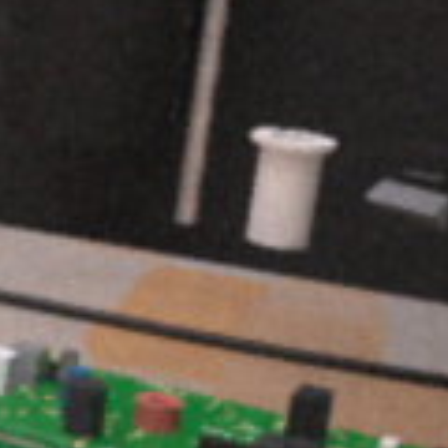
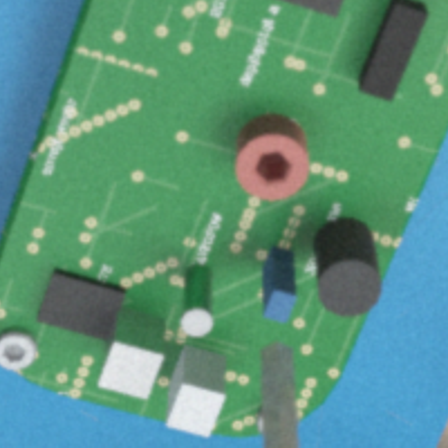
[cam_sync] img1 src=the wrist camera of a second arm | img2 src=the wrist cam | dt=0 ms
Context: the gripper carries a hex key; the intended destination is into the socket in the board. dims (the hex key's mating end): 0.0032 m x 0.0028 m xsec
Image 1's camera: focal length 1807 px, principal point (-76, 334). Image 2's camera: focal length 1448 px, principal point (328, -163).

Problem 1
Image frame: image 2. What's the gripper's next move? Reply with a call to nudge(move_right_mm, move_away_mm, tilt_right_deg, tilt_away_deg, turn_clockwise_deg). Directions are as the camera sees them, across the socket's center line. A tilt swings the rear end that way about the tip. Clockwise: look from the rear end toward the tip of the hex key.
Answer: nudge(0.5, -0.2, 0, 0, 21)
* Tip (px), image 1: (185, 222)
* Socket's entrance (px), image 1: (159, 399)
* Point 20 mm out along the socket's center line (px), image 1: (176, 287)
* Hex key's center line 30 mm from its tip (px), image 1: (212, 41)
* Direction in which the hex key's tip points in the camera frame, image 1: [-0.11, 0.95, 0.28]
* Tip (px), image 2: (276, 355)
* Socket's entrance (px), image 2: (272, 167)
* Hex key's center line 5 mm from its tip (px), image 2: (278, 394)
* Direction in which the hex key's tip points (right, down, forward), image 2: [-0.06, -0.29, 0.95]
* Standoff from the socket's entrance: 31 mm
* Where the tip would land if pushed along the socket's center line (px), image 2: (268, 169)
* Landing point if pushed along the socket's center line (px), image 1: (158, 398)
